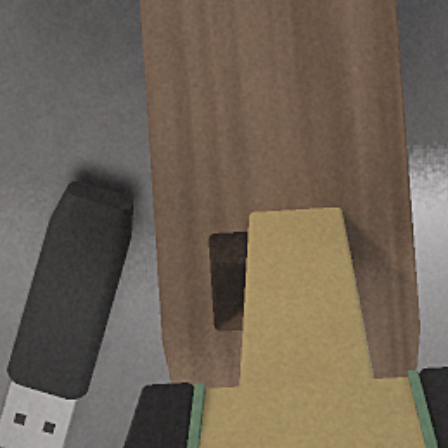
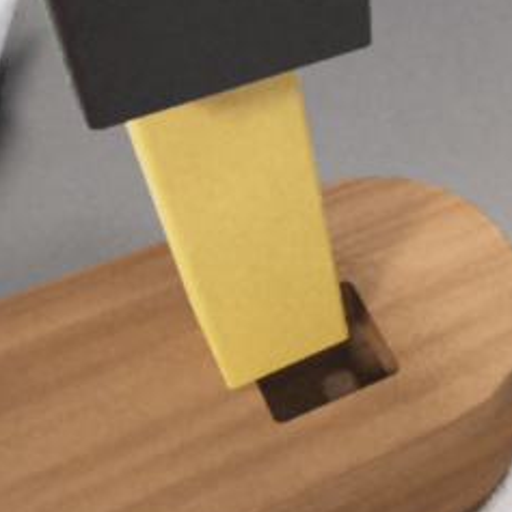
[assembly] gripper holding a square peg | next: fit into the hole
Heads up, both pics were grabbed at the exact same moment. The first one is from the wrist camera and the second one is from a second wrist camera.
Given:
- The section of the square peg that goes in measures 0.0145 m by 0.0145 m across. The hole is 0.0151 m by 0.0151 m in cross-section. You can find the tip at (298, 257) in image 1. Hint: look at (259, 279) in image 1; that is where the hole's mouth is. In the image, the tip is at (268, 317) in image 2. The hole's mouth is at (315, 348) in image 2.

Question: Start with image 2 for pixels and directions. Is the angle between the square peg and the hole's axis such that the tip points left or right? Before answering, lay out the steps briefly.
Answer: Tip at (268, 317)
30 mm back along its center line: (218, 138)
If it were straight, that would be at (229, 134)
The difference has a component of 11.5 px left
At about 10.55 px/mm, that's 11.5 / 10.55 = 1.1 mm
Its tail end leans asin(1.1 / 30) = 2° that way, so its tip points right
Answer: right

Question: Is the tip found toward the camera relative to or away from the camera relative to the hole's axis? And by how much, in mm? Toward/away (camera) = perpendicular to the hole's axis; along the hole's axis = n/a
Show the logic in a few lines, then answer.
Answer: Image 2: tip at (268, 317), hole at (315, 348)
Image 1: tip at (298, 257), hole at (259, 279)
Let g be the gap along the axis, d the offset away from image 2's camera, and s the offset to the right in image 2
s ≈ -4.6 mm
In image 2 it looks 4.6 mm out along the axis: 0.58 g + 0.81 d + 0.02 s = 4.6
In image 1 it looks 6.0 mm across the axis (right is positive): 0.99 d - 0.14 s = 6.0
Solving: g = 0.5 mm, d = 5.4 mm
Answer: 5.4 mm away

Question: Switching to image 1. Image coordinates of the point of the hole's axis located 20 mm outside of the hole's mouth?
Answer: (258, 356)

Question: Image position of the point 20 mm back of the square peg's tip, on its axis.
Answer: (303, 325)

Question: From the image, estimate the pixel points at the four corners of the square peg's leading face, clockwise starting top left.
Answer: (248, 212), (342, 206), (348, 303), (255, 308)

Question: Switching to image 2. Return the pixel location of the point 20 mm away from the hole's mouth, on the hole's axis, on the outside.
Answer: (296, 235)

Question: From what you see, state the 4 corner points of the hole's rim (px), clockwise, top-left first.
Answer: (229, 326), (349, 278), (403, 370), (276, 426)

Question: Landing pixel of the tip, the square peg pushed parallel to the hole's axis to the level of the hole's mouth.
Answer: (268, 319)

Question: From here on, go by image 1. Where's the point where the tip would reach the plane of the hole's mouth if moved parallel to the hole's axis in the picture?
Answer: (298, 256)

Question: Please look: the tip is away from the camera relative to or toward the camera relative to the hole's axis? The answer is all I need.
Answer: toward
